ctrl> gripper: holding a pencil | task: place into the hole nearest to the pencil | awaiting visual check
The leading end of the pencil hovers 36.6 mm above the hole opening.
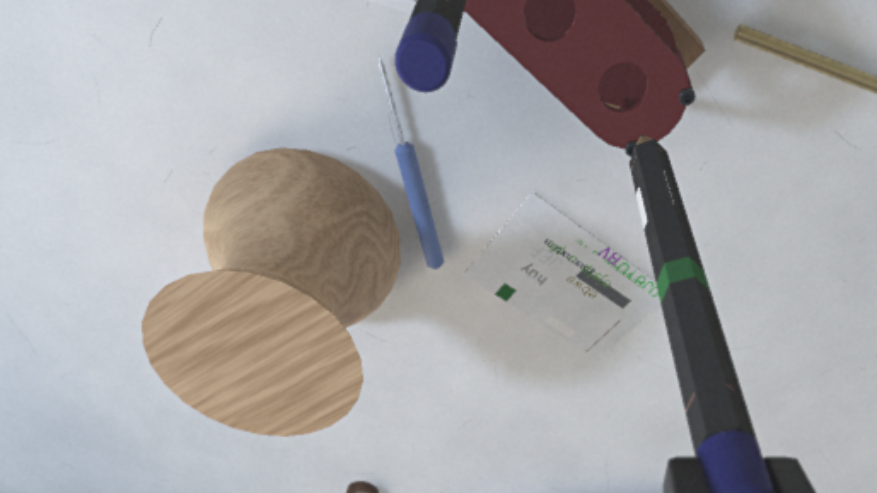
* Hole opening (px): [622, 87]
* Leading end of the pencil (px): [642, 136]
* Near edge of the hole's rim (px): [618, 63]
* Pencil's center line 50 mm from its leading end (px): [665, 224]
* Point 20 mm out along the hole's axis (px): [627, 113]
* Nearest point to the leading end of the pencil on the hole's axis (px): [631, 137]
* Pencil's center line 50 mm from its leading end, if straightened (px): [659, 225]
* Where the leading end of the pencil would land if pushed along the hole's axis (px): [632, 86]
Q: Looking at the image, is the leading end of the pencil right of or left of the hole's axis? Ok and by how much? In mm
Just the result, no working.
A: Right, 3 mm
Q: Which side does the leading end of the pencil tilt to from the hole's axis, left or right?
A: Left
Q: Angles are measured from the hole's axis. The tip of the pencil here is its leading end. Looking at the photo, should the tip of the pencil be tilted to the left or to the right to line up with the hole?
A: To the right.
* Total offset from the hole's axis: 3 mm
